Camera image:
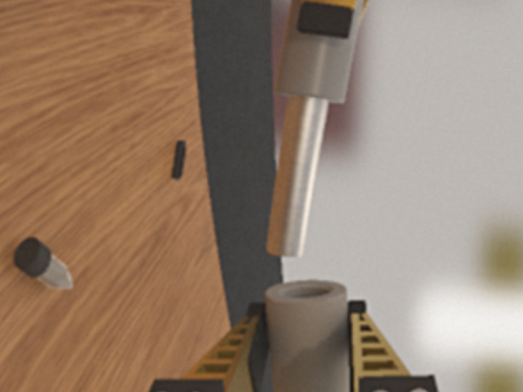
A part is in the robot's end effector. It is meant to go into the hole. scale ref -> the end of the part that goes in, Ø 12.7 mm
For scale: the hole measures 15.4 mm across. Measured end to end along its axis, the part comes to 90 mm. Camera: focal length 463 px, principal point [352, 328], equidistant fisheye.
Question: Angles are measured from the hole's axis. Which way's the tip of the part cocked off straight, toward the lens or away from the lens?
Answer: Away

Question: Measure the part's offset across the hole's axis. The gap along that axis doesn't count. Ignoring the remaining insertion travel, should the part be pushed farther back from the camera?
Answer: No.

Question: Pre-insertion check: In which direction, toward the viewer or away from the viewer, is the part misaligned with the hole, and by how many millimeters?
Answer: Away from the viewer, 11.6 mm

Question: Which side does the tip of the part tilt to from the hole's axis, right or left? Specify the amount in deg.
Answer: 11° left

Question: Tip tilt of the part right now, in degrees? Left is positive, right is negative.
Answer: +11°
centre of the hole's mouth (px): [305, 289]
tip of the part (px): [284, 251]
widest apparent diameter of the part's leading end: 37 px
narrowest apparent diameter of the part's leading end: 11 px
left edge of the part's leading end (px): [266, 249]
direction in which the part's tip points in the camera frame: [-0.18, 0.89, 0.41]
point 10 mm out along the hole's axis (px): [304, 259]
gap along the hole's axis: 10.7 mm
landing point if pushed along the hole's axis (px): [286, 281]
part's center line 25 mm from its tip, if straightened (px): [281, 177]
